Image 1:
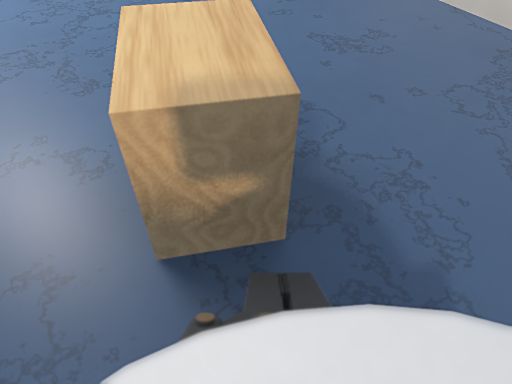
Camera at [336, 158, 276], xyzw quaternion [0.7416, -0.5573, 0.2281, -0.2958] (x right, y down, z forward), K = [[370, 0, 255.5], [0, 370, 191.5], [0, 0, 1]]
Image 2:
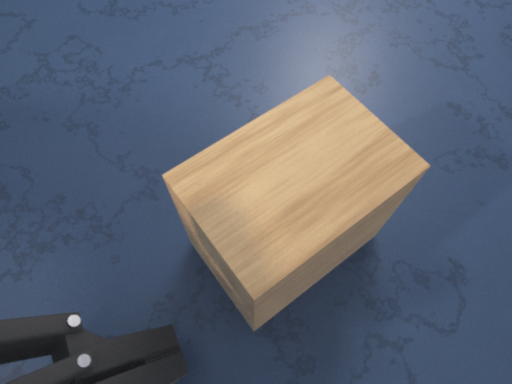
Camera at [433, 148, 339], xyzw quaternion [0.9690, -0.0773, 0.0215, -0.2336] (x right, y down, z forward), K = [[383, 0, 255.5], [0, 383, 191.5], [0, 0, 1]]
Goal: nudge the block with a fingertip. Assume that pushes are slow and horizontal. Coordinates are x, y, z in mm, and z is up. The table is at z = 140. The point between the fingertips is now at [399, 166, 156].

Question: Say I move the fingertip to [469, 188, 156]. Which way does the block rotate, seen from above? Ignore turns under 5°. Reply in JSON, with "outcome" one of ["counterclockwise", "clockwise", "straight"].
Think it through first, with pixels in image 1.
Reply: The push goes from [280, 300] to [270, 162].
In image 1, it goes mostly up.
The center of mass is at [204, 124]. Projected to the push's height, it's at [208, 161].
The push's line passes right of the center of mass.
Pushing up, right of the center of mass, turns it counterclockwise.
Answer: {"outcome": "counterclockwise"}
